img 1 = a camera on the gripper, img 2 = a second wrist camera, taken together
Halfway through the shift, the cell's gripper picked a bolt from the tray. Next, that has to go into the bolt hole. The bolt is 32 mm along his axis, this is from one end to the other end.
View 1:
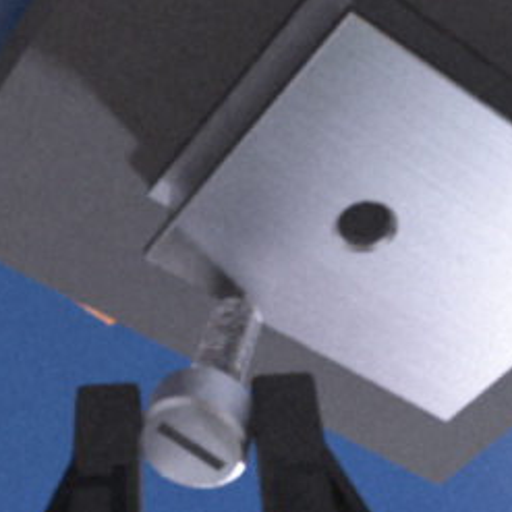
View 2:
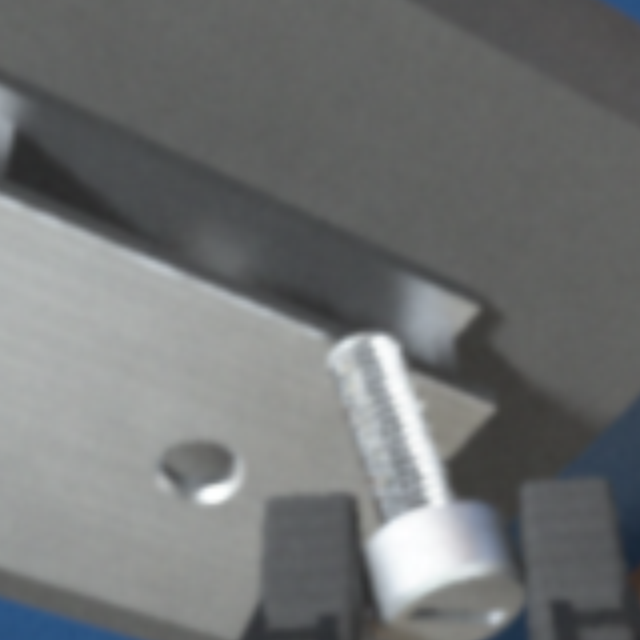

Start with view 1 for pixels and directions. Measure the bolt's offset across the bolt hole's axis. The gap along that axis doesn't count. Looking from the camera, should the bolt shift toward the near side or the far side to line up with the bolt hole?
Near side
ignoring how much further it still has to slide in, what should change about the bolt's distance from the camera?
make it closer
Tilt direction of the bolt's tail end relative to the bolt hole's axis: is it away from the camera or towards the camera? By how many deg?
towards, 10 deg
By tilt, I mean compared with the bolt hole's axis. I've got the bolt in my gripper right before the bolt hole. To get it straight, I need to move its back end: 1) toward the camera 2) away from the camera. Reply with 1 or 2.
2
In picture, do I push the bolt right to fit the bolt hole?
Yes
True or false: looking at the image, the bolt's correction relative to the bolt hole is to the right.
True
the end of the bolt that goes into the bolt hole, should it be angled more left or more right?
left
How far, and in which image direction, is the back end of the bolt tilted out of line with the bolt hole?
11° to the left
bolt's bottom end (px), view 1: (237,317)
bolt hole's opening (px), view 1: (365,227)
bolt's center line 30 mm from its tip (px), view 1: (194,436)
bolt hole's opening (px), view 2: (199,471)
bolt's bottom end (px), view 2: (363,356)
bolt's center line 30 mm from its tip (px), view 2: (449,597)
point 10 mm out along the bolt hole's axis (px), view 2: (197,541)
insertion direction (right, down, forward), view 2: [-0.11, -0.65, 0.75]
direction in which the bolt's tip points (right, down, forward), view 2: [-0.31, -0.73, 0.61]
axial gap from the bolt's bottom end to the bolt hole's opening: 1.1 mm
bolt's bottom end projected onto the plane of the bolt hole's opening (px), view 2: (362,349)
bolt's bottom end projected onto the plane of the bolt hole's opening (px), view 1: (236,313)
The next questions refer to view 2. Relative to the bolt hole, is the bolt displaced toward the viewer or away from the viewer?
Toward the viewer
